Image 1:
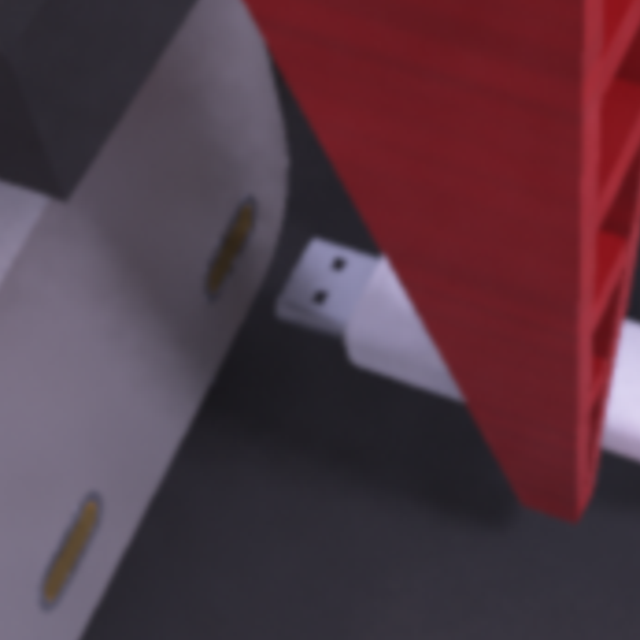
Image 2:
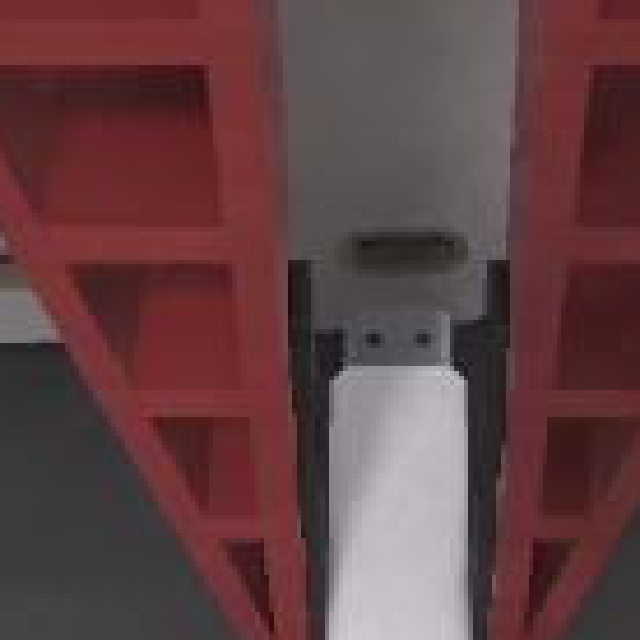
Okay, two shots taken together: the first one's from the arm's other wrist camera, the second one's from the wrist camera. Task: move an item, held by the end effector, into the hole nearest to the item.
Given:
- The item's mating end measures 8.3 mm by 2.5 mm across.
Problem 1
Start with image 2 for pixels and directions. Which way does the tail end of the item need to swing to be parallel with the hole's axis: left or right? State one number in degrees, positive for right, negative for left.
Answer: 2

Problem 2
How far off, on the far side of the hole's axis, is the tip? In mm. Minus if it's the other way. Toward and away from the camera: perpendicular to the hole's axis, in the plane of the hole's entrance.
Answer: 0.6
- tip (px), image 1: (295, 278)
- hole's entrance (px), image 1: (230, 248)
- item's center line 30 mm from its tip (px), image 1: (627, 388)
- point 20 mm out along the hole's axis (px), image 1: (451, 313)
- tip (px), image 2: (398, 318)
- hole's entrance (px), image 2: (402, 252)
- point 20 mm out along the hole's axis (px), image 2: (414, 455)
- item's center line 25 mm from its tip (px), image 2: (398, 584)
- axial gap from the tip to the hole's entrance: 6.1 mm
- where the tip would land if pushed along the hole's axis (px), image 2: (395, 258)
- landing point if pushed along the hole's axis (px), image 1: (228, 258)

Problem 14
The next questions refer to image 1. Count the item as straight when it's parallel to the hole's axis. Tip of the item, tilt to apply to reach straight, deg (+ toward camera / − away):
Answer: 2°

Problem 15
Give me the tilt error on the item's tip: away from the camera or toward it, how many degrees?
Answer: Away from the camera, 2°
